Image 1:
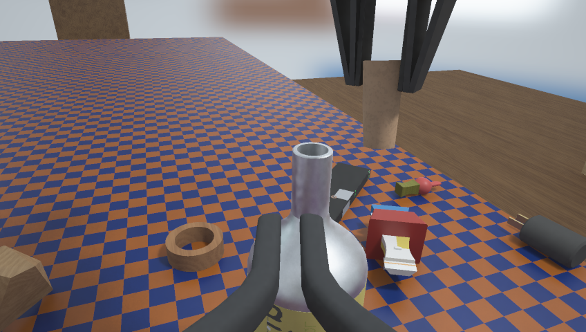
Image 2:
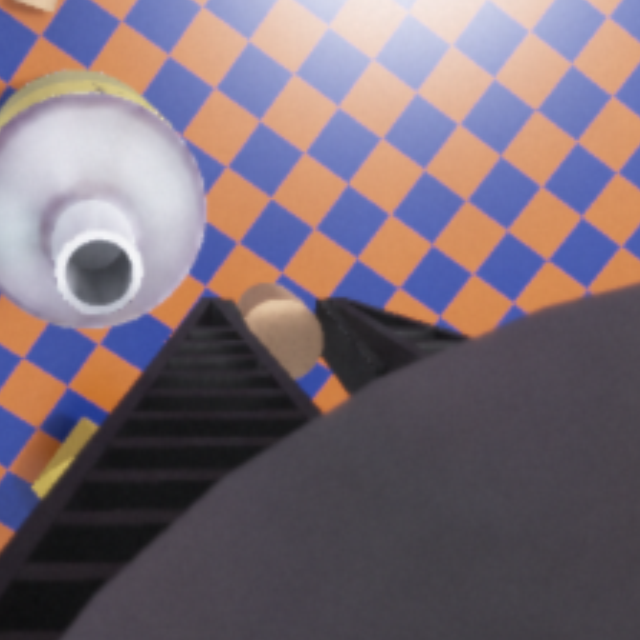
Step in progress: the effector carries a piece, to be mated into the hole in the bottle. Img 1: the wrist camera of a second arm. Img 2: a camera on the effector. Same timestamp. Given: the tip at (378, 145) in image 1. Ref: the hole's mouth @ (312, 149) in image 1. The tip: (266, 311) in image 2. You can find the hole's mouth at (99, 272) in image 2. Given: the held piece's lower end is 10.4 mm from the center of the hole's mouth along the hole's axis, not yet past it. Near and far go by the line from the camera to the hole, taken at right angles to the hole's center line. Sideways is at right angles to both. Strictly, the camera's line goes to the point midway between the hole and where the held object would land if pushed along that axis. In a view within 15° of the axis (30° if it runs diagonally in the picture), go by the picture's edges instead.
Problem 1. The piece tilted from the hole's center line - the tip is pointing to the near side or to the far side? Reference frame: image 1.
near side
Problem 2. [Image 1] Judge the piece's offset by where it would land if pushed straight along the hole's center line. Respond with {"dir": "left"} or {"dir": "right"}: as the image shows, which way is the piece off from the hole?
{"dir": "right"}
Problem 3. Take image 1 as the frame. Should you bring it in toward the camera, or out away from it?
Out away from it
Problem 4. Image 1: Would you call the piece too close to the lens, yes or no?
Yes
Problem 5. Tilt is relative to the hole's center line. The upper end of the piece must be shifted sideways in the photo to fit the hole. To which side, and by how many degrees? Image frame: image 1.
Right, 3°
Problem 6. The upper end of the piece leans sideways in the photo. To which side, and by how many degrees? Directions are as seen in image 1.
Left, 3°
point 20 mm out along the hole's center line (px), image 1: (315, 100)
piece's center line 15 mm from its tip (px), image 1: (381, 100)
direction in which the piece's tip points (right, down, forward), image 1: [0.01, 0.96, 0.27]
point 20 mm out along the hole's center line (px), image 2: (105, 302)
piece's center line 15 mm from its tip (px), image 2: (273, 326)
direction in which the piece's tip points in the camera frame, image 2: [0.06, -0.12, 0.99]
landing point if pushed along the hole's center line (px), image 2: (255, 295)
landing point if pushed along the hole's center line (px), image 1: (375, 173)
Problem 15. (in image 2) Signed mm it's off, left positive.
-24 mm
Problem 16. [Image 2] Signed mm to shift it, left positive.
24 mm
